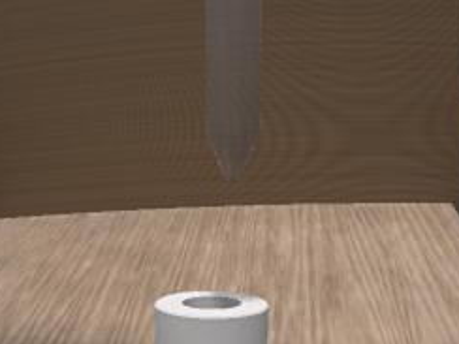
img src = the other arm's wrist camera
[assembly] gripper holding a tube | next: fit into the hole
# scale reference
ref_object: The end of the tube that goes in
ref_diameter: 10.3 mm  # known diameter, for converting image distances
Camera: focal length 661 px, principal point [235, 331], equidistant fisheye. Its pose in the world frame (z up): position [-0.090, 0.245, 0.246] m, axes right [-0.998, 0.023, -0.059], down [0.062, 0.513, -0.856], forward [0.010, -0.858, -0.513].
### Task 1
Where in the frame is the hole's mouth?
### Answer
[211, 302]
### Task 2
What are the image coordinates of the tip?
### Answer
[232, 180]
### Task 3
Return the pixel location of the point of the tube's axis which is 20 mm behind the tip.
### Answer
[233, 77]
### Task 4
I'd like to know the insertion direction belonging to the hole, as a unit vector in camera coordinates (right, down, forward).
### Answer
[-0.02, 0.96, 0.27]
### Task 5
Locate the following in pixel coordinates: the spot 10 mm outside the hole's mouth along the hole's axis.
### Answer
[212, 254]
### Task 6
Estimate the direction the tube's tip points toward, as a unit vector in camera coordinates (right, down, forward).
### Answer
[0.00, 0.94, 0.33]
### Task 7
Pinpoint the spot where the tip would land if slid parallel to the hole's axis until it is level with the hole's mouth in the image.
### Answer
[230, 307]
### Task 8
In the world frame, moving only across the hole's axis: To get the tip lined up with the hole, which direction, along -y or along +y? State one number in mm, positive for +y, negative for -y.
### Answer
-4.0
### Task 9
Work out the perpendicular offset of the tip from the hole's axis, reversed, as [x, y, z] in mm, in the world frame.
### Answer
[3.8, -4.0, -0.8]
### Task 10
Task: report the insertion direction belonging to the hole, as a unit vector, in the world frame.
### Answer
[0.08, 0.26, -0.96]
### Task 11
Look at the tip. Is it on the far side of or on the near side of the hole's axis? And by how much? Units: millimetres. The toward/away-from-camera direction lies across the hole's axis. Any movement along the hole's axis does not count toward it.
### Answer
4.1 mm to the near side
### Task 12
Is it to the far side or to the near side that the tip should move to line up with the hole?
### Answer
far side
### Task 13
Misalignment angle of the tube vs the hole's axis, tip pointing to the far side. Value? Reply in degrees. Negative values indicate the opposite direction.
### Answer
4
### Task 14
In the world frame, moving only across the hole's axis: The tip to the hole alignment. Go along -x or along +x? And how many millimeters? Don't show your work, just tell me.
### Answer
3.8 mm +x
